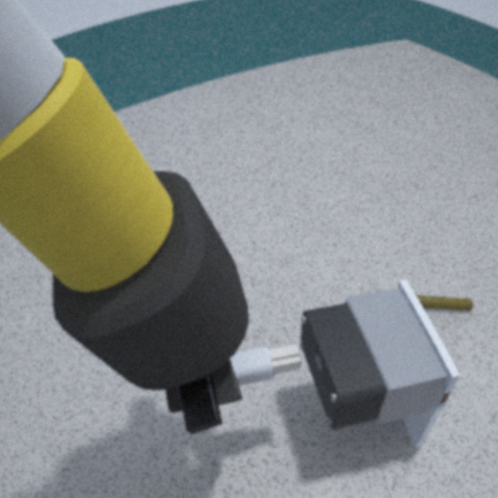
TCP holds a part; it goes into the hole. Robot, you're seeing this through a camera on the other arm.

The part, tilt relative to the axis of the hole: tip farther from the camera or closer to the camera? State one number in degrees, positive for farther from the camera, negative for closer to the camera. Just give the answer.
0
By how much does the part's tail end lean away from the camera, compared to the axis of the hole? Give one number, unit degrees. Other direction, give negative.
0
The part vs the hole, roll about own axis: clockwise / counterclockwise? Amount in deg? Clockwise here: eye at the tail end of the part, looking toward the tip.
Hard to tell from this view: somewhere between 13° clockwise and 21° counterclockwise. I'd look again from closer, or from another side.
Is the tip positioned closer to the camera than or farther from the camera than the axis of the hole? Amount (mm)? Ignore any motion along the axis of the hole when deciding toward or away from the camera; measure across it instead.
Can't tell exactly from this view: probably between 10.0 mm closer and 5.0 mm farther. I'd look again from closer, or from another side.
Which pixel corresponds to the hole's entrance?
(318, 361)
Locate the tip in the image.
(297, 356)
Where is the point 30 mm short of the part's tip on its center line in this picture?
(241, 368)
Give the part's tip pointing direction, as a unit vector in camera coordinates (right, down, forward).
[0.98, -0.20, 0.09]
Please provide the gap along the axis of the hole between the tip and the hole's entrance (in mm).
10.6 mm
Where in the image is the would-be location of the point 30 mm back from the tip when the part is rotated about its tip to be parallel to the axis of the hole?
(241, 368)
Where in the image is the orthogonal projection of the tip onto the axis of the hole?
(298, 365)
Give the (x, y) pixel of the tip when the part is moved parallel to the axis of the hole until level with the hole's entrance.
(317, 352)
